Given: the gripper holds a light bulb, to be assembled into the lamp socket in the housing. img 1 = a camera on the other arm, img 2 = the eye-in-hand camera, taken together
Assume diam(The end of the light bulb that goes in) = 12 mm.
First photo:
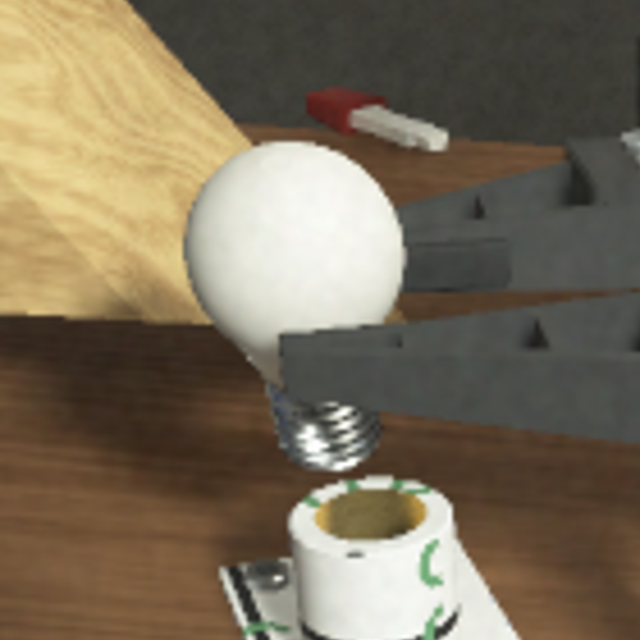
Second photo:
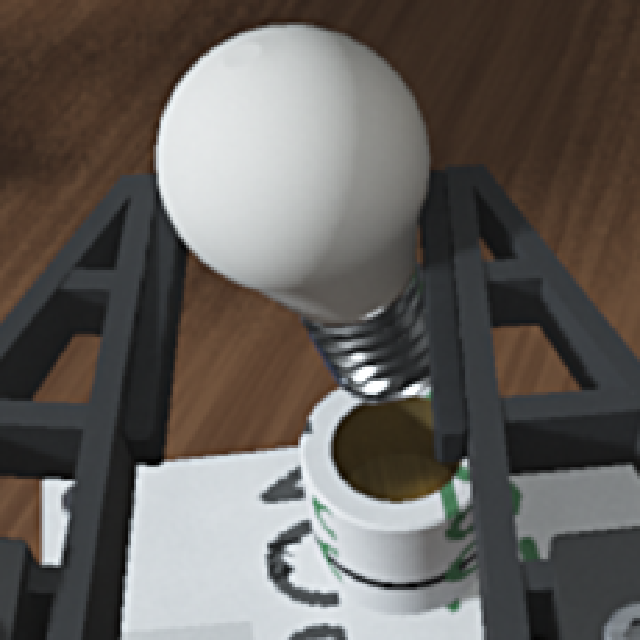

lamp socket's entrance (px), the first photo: (371, 514)
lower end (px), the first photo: (331, 437)
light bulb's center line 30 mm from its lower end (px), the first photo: (288, 218)
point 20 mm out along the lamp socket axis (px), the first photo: (357, 354)
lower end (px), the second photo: (394, 357)
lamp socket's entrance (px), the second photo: (397, 446)
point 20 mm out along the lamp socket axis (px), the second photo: (390, 325)
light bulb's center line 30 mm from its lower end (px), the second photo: (273, 120)
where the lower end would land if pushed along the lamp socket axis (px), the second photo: (397, 416)
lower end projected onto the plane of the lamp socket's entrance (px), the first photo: (339, 516)
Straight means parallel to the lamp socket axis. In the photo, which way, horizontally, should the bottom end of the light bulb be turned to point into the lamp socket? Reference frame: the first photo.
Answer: Left
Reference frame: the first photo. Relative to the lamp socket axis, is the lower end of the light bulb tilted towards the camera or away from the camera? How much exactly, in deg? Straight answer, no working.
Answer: away, 17 degrees
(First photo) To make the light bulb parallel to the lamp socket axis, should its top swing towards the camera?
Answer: no
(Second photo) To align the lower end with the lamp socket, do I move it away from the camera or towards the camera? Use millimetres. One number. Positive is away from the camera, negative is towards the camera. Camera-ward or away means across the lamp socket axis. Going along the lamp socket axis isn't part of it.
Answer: -3.7
